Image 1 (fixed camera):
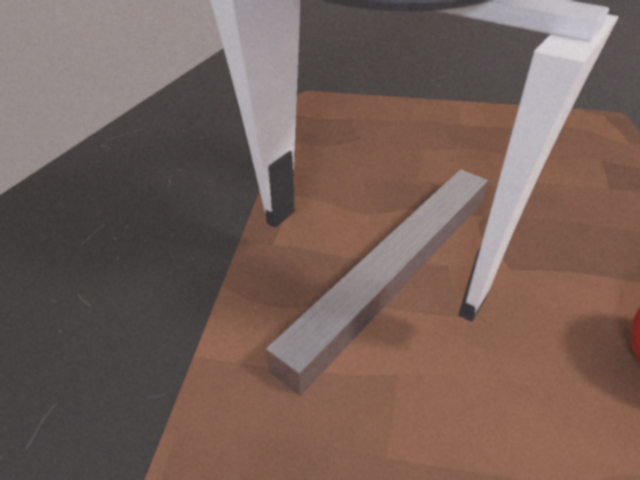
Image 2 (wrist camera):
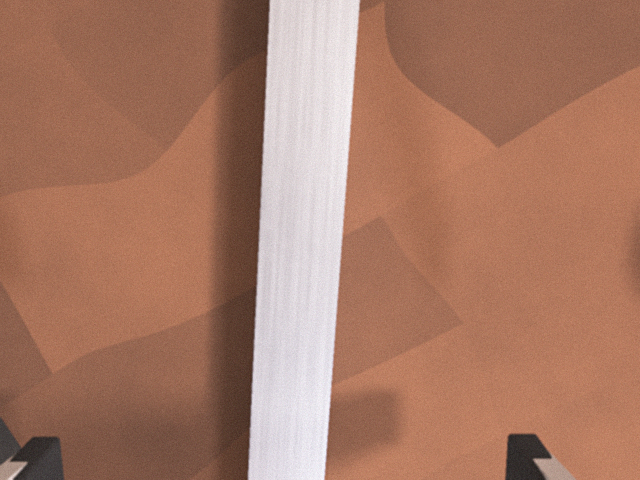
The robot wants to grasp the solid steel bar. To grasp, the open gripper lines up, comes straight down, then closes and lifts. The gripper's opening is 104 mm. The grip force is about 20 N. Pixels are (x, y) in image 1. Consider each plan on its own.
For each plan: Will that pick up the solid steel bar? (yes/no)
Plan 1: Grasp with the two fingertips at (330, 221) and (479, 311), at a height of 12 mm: yes
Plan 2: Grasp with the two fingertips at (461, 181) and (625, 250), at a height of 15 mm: no
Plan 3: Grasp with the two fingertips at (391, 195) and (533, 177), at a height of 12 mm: no
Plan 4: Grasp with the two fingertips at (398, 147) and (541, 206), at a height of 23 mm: no
